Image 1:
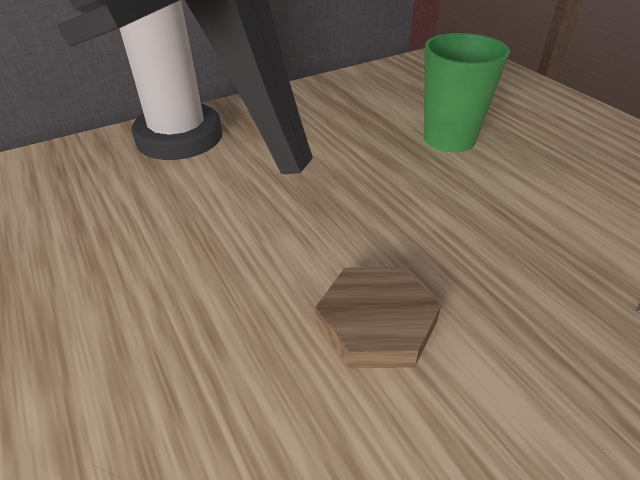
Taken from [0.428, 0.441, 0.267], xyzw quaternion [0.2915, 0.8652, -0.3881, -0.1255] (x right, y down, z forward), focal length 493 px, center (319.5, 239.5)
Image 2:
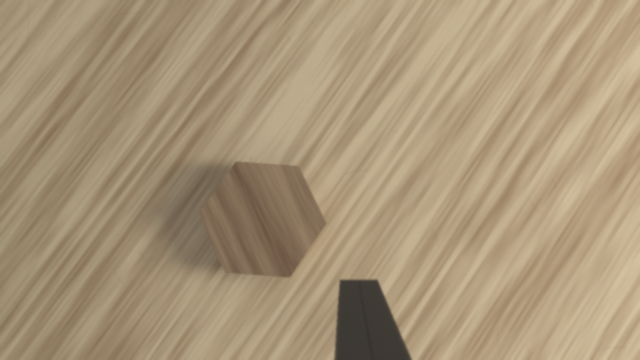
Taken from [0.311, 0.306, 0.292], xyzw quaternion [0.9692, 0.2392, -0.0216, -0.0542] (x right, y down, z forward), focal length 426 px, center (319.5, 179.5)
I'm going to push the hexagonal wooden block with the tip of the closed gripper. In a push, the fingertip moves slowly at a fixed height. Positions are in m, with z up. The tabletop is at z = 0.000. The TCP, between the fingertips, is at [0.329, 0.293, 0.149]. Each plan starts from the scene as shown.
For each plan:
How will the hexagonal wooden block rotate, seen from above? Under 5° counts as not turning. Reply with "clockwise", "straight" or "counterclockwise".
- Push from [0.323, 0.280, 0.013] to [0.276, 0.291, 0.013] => straight
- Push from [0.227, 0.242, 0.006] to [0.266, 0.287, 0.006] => straight
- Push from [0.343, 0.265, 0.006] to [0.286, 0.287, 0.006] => straight
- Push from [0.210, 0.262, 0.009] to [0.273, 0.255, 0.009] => counterclockwise
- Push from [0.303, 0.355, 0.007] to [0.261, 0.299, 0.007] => counterclockwise
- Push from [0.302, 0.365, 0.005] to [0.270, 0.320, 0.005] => counterclockwise
